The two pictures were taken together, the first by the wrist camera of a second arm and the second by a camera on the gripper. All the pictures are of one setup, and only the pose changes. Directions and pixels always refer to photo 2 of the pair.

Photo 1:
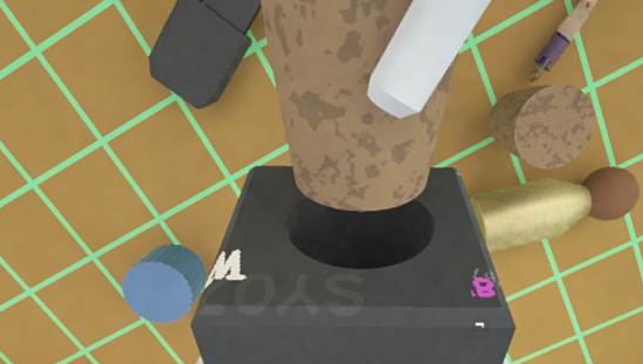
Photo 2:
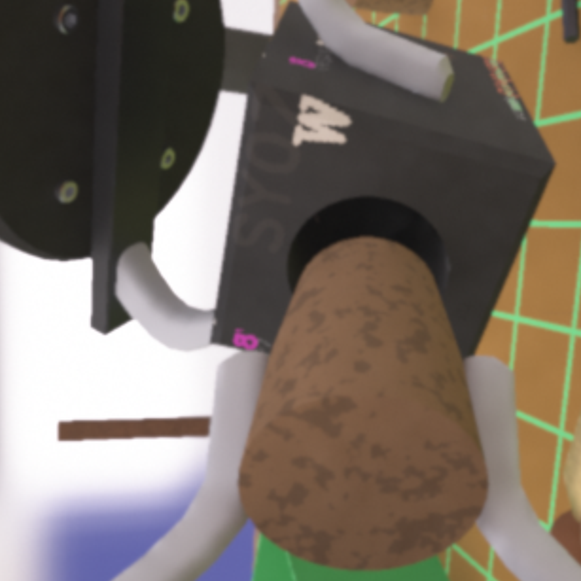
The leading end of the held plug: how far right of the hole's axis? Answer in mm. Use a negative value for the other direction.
0.0
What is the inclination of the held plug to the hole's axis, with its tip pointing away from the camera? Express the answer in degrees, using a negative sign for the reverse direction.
0
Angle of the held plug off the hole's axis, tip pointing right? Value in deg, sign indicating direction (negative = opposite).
0

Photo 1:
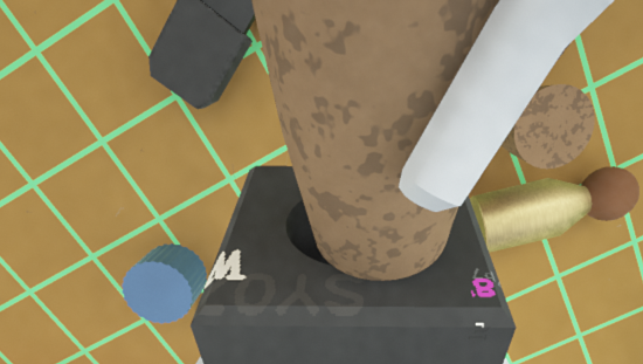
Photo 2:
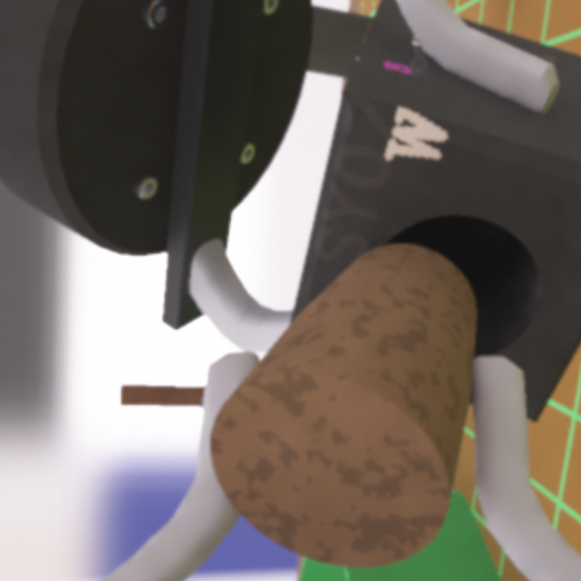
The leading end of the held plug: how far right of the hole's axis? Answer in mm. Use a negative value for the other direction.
-7.4
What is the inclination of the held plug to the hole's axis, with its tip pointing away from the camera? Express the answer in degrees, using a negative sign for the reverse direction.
5
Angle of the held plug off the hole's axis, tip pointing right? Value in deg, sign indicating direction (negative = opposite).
9

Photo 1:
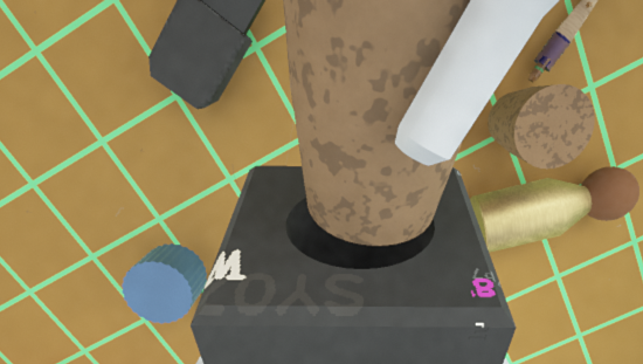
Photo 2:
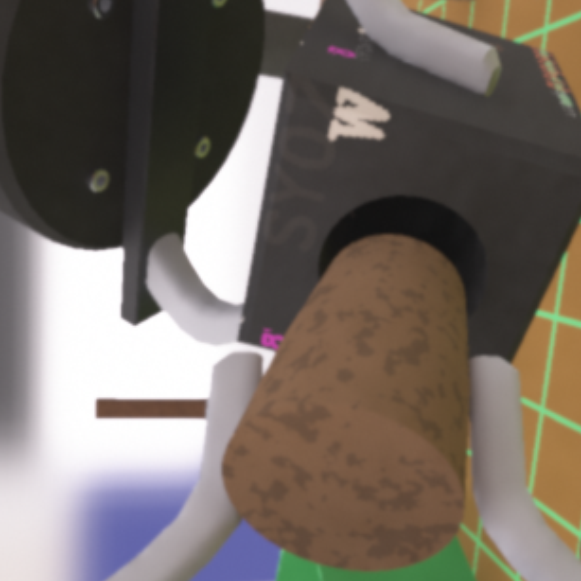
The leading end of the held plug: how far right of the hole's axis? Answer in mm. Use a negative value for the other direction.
-1.2
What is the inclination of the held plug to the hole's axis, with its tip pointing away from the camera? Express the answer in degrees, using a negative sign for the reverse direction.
-2
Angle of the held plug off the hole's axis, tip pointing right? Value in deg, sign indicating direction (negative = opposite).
6

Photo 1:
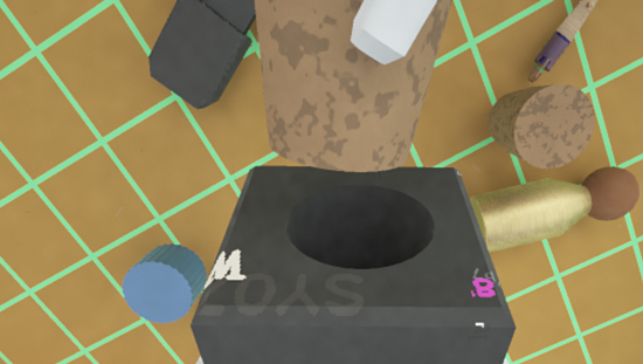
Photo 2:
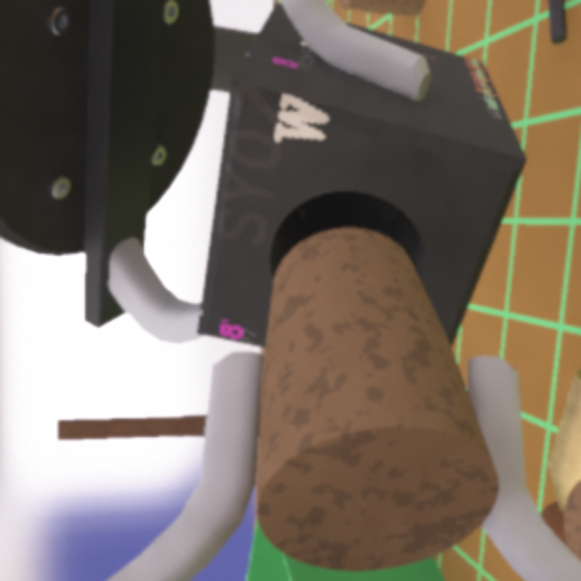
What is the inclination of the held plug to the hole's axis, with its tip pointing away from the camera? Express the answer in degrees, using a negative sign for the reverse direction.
-7
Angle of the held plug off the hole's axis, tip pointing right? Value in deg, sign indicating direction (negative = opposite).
-8

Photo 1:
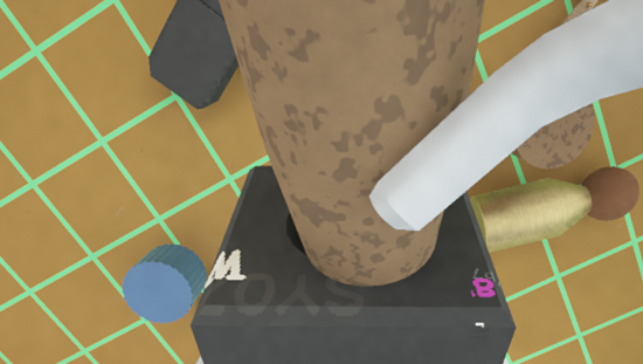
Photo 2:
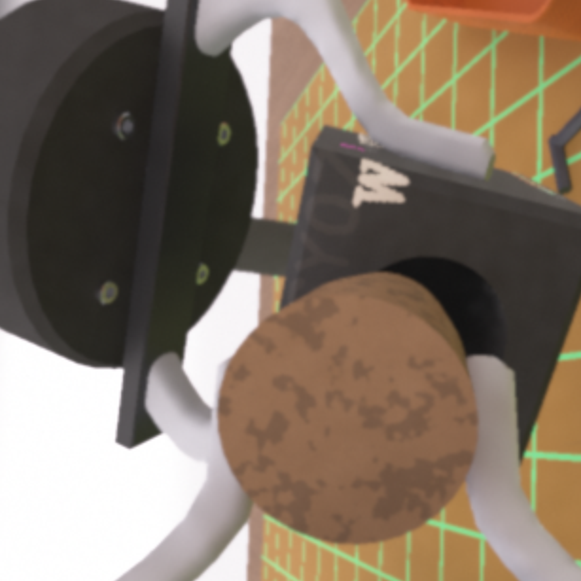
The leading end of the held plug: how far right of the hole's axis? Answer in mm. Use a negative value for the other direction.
-7.2
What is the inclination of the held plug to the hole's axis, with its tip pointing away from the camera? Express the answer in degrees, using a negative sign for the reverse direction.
8
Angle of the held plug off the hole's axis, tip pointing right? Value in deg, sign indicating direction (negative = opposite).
6

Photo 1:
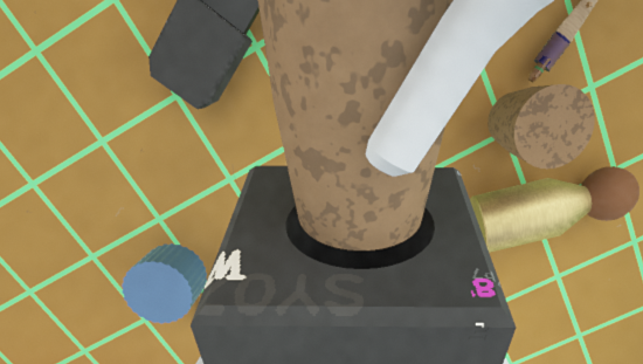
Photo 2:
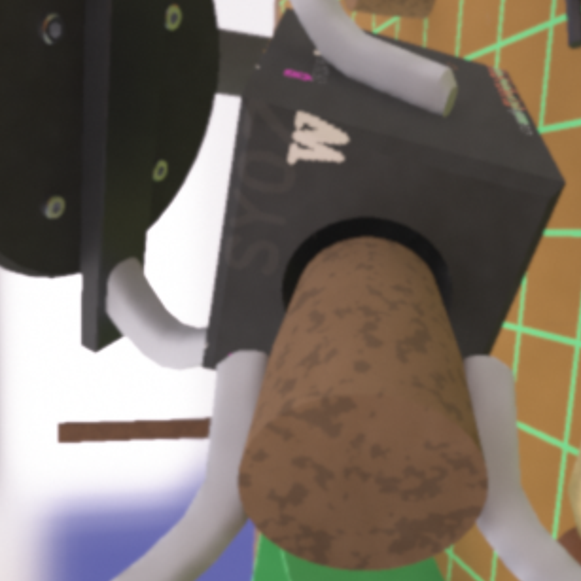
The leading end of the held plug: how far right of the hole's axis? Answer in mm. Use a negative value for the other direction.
0.1
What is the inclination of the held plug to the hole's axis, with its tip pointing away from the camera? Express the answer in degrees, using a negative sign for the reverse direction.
0
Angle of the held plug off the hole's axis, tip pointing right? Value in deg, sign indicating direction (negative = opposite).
0
